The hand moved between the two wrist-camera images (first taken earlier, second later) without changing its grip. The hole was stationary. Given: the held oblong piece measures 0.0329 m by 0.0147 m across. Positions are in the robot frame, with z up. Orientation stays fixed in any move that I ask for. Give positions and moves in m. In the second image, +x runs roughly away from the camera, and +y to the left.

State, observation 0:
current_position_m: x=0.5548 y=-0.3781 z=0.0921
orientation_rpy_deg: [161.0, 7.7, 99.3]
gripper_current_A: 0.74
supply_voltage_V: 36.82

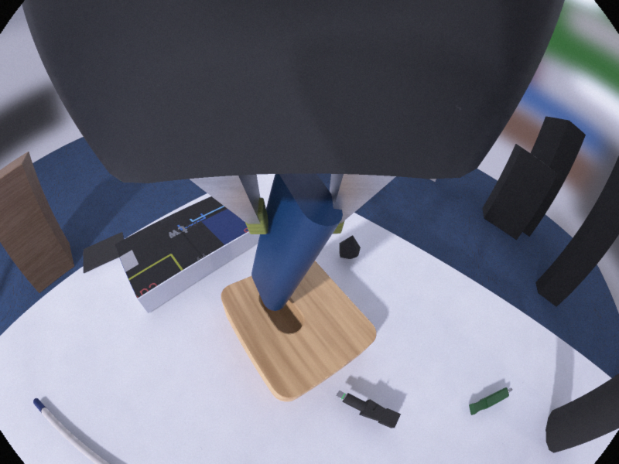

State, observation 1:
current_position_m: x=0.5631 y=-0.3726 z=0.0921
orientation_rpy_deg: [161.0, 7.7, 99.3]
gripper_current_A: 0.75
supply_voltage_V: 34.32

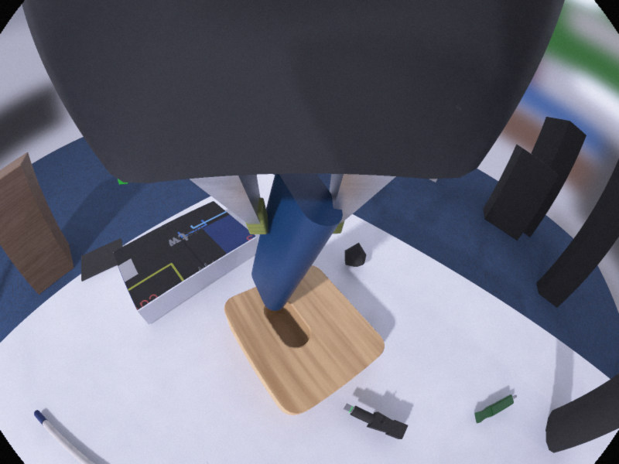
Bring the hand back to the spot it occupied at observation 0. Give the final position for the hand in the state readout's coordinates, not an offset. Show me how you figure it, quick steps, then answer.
Now at x=0.5631 y=-0.3726 z=0.0921
Move by x=-0.0083 y=-0.0055 z=0.0000
x: 0.5631 - 0.0083 = 0.5548
y: -0.3726 - 0.0055 = -0.3781
z: 0.0921 + 0.0000 = 0.0921
Answer: x=0.5548 y=-0.3781 z=0.0921
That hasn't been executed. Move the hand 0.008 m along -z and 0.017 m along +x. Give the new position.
x=0.5801 y=-0.3726 z=0.0841
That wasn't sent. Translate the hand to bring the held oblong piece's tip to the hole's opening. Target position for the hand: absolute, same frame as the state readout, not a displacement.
x=0.5471 y=-0.3887 z=0.0816
